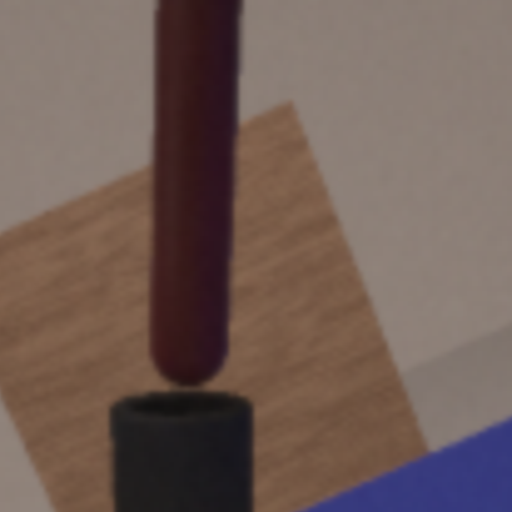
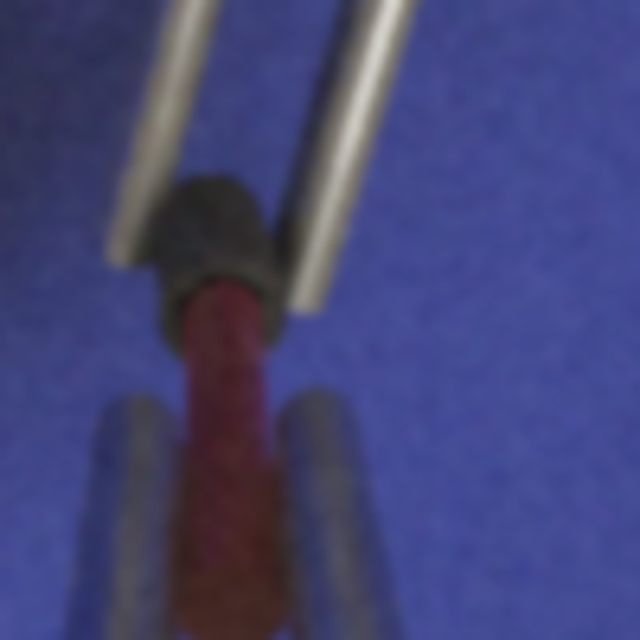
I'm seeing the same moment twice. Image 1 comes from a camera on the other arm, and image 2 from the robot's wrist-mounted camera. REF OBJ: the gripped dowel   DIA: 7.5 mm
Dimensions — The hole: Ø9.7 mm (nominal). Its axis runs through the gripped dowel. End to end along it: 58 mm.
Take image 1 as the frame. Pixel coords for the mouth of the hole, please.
[181, 403]
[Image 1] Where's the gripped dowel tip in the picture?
[187, 386]
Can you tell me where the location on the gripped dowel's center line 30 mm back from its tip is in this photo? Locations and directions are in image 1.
[197, 42]
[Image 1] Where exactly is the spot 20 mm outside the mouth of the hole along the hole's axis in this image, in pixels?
[176, 187]
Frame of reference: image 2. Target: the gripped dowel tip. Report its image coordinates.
[223, 306]
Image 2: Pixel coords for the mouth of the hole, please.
[222, 319]
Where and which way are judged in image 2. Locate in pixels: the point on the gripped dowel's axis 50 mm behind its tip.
[230, 554]
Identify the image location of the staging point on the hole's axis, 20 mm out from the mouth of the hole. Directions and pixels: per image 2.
[233, 404]
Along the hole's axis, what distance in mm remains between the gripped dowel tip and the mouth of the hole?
2.1 mm
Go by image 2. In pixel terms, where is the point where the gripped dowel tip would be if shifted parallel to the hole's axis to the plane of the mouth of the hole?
[222, 298]
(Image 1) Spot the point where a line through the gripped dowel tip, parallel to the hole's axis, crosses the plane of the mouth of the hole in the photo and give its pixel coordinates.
[187, 408]
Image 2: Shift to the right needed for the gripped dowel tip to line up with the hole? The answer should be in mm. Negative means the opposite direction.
-0.3
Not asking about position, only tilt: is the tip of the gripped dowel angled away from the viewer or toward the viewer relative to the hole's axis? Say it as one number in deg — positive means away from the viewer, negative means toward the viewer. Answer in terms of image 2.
+2
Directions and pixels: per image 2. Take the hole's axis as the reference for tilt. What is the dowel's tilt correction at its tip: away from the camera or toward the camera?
The tip needs 2° toward the camera.
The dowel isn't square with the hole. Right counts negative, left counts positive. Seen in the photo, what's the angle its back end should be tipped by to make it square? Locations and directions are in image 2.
-2°
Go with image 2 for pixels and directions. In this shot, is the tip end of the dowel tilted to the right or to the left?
It's tilted to the right.
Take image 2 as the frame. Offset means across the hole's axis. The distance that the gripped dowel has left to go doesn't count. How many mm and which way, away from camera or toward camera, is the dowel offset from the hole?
2.3 mm toward the camera.
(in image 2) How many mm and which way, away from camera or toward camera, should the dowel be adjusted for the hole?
2.3 mm away from the camera.
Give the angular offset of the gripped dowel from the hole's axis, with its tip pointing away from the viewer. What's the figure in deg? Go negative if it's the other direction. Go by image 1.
+1
